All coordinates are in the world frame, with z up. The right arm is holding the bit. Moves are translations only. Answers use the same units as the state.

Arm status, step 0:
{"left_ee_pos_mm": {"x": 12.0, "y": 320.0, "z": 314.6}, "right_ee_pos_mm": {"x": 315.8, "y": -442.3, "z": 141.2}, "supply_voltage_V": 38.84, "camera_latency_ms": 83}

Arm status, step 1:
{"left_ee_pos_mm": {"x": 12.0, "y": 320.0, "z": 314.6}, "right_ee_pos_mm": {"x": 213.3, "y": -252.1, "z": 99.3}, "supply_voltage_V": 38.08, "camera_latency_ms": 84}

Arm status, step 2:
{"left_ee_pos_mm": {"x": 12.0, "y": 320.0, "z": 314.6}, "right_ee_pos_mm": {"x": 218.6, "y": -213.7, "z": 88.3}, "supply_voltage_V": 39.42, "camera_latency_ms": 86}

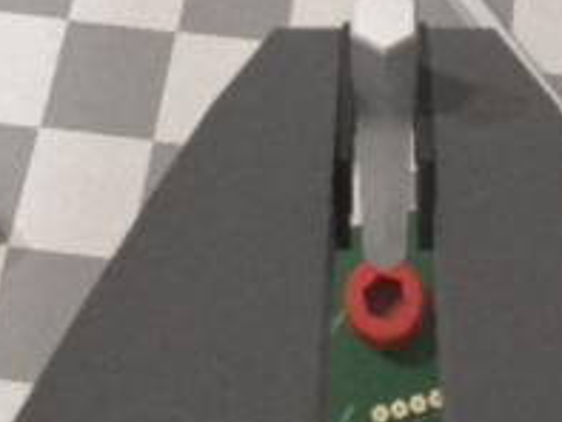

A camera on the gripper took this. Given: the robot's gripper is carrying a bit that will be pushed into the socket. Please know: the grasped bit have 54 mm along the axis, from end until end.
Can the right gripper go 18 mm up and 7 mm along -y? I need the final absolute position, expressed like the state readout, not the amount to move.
{"x": 218.6, "y": -220.7, "z": 106.3}
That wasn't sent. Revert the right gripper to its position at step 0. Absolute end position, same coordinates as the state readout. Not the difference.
{"x": 315.8, "y": -442.3, "z": 141.2}
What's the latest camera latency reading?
86 ms
